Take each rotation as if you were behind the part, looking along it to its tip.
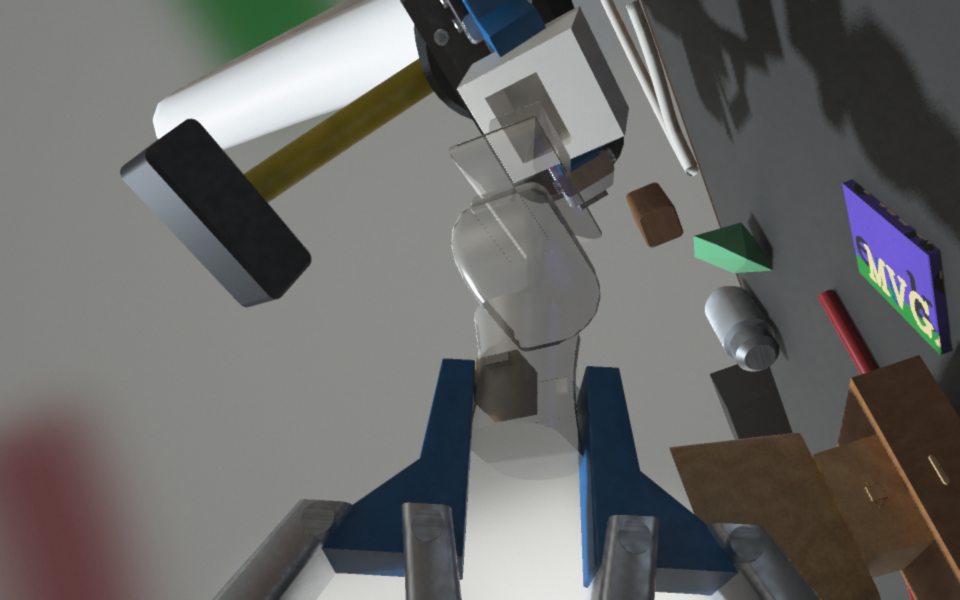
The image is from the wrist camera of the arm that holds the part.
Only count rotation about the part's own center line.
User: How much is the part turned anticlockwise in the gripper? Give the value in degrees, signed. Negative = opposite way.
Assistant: +29

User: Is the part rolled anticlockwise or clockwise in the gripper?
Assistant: Anticlockwise
